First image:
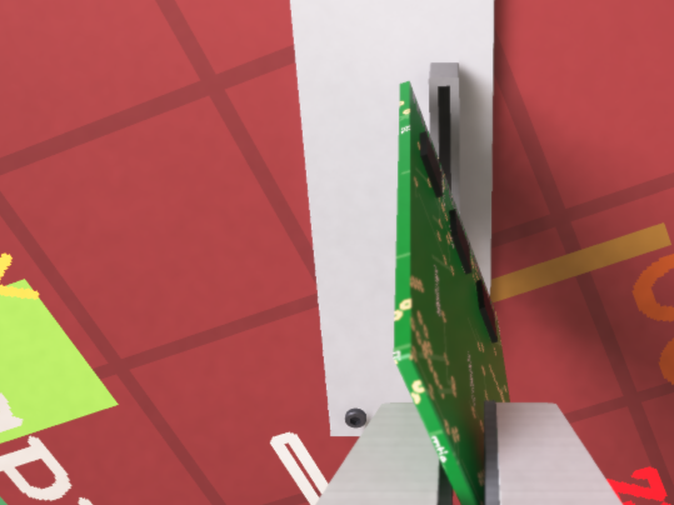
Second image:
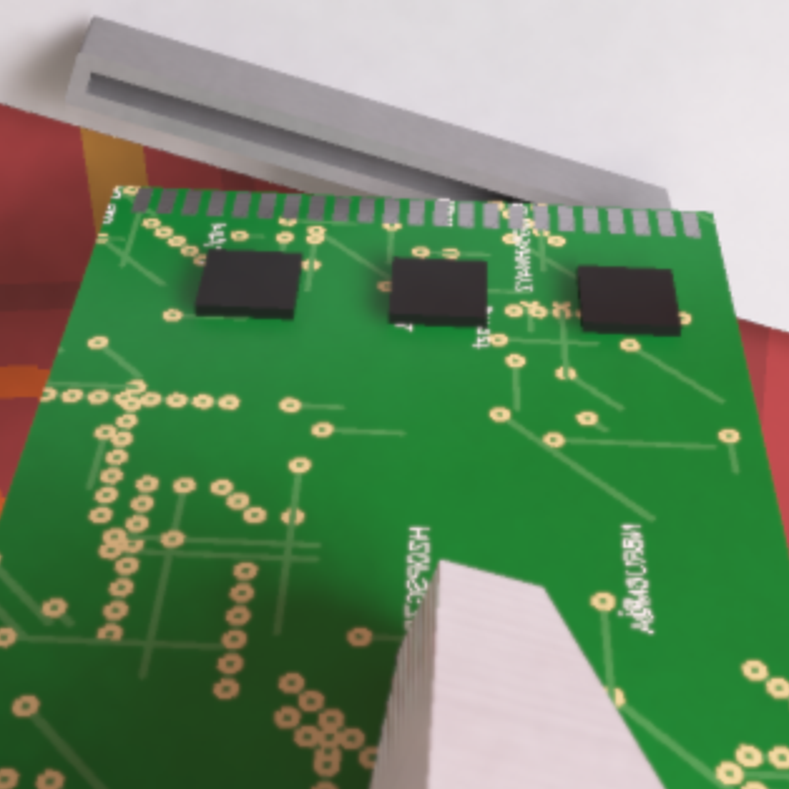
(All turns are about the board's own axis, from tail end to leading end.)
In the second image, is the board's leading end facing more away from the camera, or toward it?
Away
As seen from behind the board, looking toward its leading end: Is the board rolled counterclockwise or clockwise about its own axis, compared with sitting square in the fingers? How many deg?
17° counterclockwise
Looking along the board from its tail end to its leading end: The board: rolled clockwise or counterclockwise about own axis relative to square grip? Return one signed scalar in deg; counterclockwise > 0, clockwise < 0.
17
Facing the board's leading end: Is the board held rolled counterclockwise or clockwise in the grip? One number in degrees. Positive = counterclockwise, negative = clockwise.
-17
